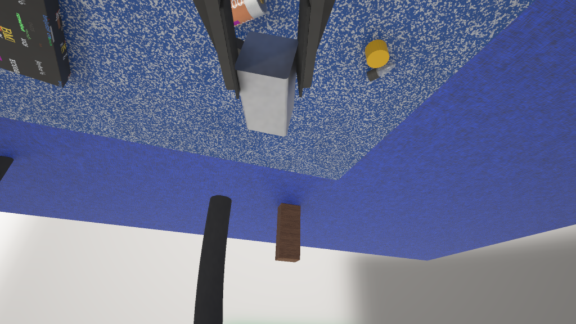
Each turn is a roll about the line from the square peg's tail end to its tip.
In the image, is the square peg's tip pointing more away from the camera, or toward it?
Away
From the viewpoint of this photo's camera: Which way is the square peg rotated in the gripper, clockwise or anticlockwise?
Clockwise
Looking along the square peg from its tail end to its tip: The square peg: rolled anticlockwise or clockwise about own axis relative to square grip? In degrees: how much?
16 deg clockwise
